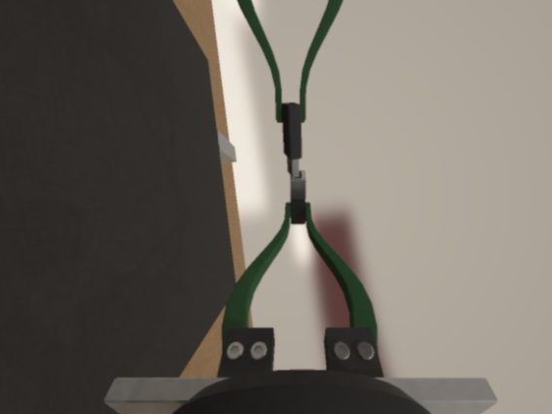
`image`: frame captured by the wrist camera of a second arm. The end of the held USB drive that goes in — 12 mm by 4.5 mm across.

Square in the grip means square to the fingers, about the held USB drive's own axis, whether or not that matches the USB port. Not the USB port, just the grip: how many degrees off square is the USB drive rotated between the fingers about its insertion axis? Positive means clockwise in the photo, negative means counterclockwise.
-17°
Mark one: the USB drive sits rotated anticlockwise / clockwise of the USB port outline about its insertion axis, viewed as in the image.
anticlockwise
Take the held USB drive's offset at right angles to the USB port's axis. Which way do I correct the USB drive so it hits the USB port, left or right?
right
